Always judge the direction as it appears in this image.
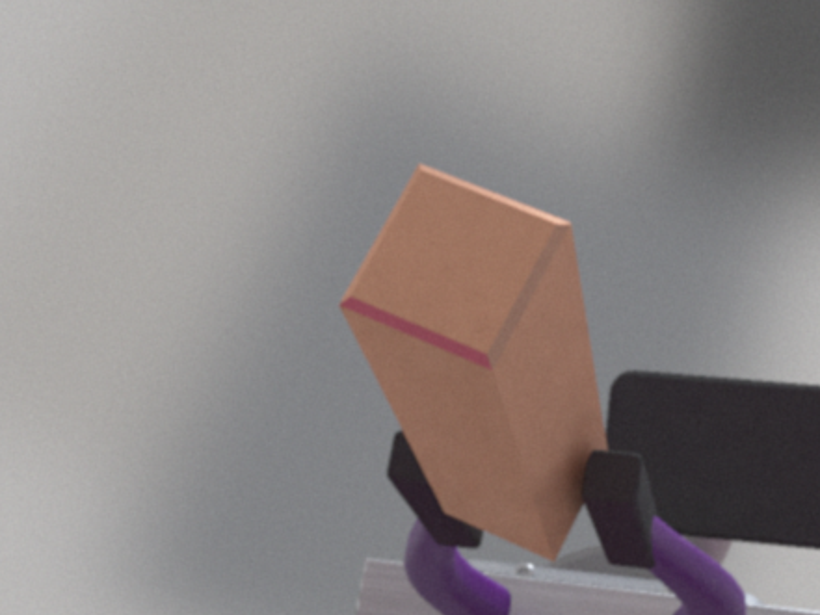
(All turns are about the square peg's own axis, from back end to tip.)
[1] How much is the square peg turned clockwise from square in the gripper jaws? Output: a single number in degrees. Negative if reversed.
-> 17
